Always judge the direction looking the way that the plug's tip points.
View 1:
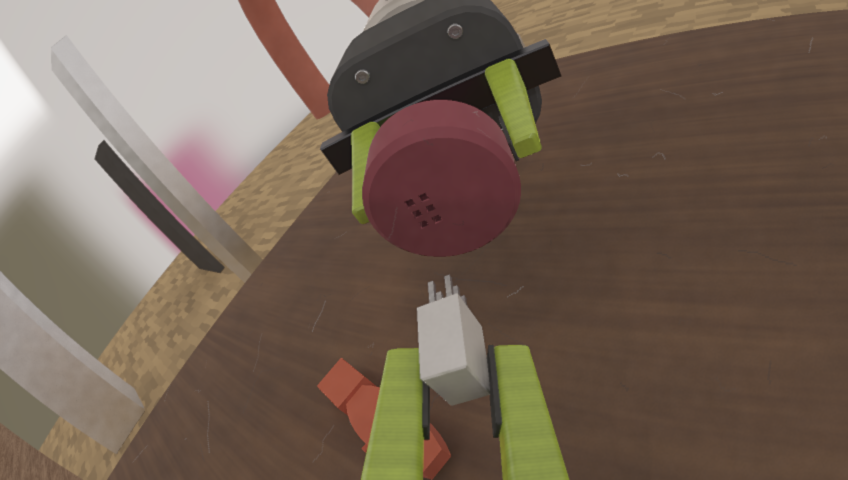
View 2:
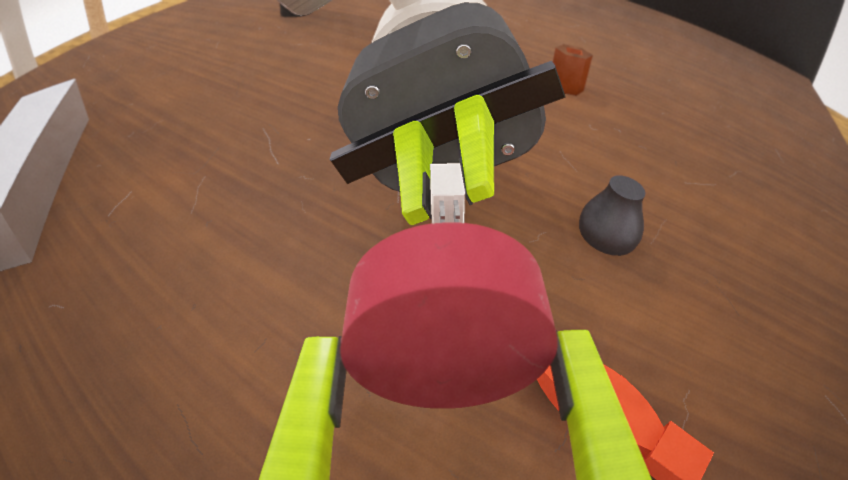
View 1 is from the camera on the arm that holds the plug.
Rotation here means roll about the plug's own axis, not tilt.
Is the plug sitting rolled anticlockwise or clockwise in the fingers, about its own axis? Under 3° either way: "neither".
Anticlockwise
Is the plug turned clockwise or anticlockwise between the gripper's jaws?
Anticlockwise
